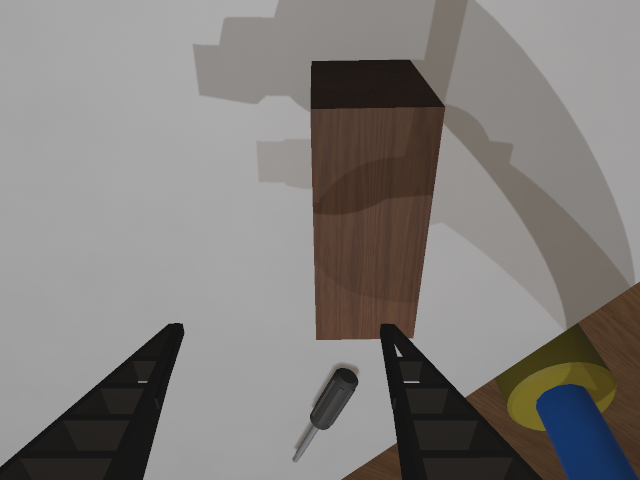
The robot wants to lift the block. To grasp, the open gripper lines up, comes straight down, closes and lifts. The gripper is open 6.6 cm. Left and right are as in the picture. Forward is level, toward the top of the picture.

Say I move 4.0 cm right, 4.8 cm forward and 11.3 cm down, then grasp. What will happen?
It's held firmly, and lifts cleanly.

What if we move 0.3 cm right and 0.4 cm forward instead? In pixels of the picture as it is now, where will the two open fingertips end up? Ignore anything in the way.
(191, 318) and (391, 318)

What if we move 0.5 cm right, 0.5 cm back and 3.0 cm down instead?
(216, 283) and (383, 283)

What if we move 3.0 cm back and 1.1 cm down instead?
(203, 362) and (371, 363)

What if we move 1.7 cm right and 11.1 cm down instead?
(264, 180) and (386, 180)
